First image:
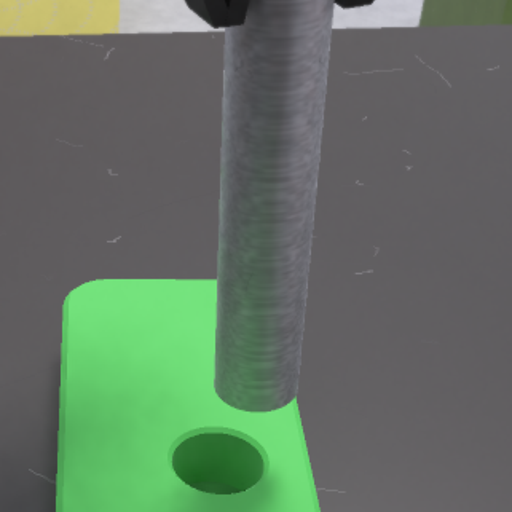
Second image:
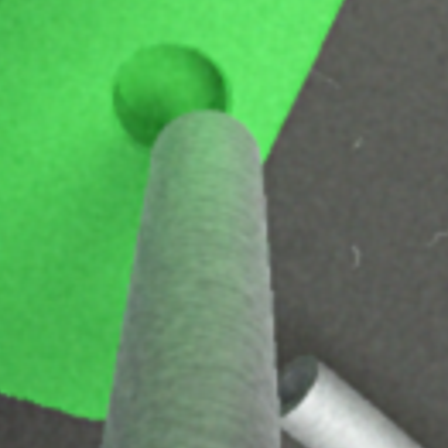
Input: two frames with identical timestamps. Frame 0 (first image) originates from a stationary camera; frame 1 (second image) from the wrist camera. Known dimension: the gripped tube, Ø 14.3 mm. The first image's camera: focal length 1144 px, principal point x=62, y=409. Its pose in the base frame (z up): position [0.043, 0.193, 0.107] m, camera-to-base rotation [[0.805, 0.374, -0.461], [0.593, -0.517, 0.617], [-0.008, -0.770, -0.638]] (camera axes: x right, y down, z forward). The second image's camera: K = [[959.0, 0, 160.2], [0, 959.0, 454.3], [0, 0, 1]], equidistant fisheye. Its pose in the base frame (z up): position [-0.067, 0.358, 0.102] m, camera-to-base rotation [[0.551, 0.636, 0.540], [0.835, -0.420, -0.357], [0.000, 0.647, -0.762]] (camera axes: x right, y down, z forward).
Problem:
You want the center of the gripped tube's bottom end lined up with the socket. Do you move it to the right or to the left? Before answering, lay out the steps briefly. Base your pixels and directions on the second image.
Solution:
Tip at x=206, y=160, socket at x=170, y=102
Gap along the axis ≈ 17.5 mm
Pushed straight in, it lands at x=201, y=115
Its miss has a component of 30.0 px to the right
Scale that way ≈ 6.84 px/mm
Offset = 30.0 / 6.84 = 4.4 mm
So: left
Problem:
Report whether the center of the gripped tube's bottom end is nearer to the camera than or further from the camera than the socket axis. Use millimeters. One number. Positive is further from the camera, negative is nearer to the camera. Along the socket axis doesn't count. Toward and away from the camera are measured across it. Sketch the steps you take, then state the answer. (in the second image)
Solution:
The second image: tip at x=206, y=160, socket at x=170, y=102
The first image: tip at x=255, y=385, socket at x=218, y=459
Let g be the gap along the axis, d the offset away from the second image's camera, and s the offset to the right in the second image
s ≈ 4.4 mm
In the second image it looks 7.9 mm out along the axis: 0.33 g + 0.94 d - 0.04 s = 7.9
In the first image it looks 13.4 mm out along the axis: 0.75 g - 0.55 d + 0.38 s = 13.4
Solving: g = 17.4 mm, d = 2.5 mm
So: 2.5
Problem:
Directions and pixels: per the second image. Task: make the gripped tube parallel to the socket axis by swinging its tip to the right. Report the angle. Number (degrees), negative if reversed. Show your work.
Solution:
Tip at x=206, y=160
50 mm back along its center line: x=194, y=385
If it were straight, that would be at x=229, y=385
The difference has a component of 34.6 px to the left
At about 11.48 px/mm, that's 34.6 / 11.48 = 3.0 mm
Its back end leans asin(3.0 / 50) = 3° that way, so its tip points to the right
So: -3
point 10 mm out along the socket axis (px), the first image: x=222, y=417
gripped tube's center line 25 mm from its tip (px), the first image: x=263, y=263
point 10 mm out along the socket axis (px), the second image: x=171, y=125
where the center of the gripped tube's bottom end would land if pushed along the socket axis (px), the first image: x=246, y=460
